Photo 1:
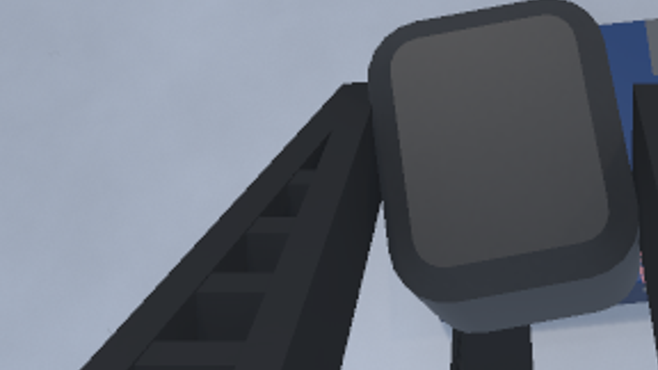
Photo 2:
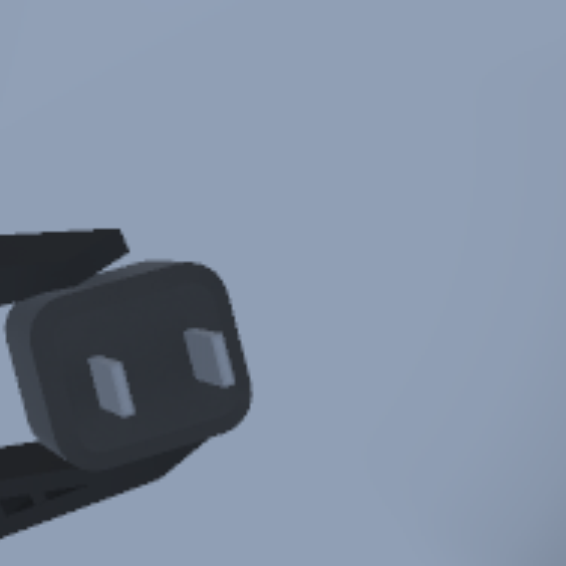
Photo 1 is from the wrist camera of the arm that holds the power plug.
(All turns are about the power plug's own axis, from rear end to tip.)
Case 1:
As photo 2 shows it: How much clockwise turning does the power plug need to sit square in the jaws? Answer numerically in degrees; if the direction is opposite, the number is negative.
-10

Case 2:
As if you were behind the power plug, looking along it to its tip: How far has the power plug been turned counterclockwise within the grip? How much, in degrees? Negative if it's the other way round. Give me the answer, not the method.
10
